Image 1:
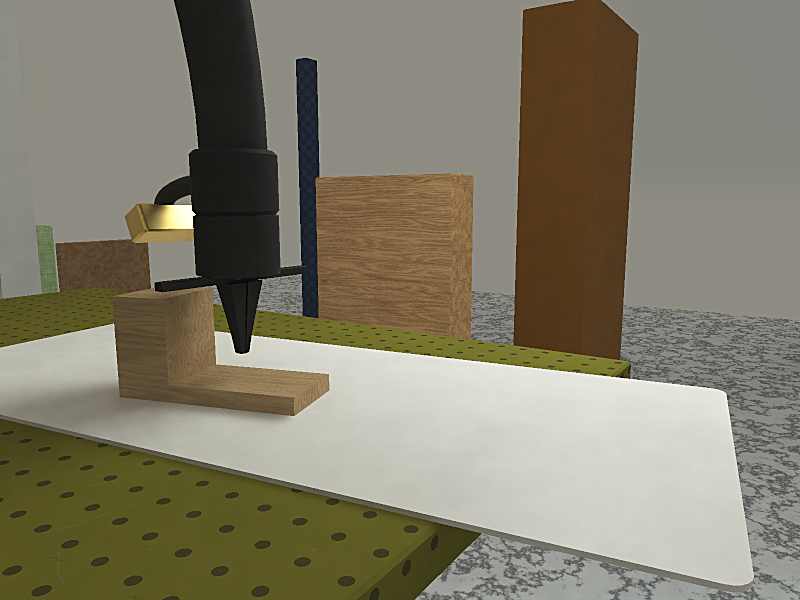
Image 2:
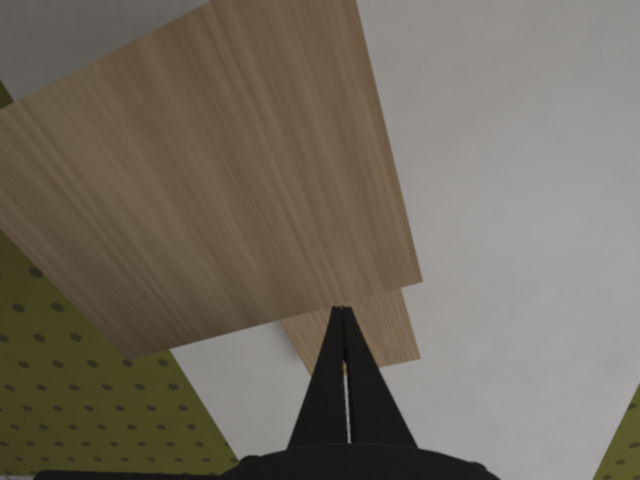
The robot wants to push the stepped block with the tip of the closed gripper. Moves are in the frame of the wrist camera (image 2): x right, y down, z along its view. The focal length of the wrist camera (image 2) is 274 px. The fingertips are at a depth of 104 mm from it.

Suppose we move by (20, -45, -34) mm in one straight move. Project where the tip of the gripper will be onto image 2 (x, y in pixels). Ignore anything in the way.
(431, 171)

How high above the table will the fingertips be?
40 mm

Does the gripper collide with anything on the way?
Yes.

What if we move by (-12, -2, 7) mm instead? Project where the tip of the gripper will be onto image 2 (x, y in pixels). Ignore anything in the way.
(309, 301)

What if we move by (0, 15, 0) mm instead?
(341, 351)

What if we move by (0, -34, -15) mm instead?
(344, 219)

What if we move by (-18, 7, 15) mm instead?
(297, 318)
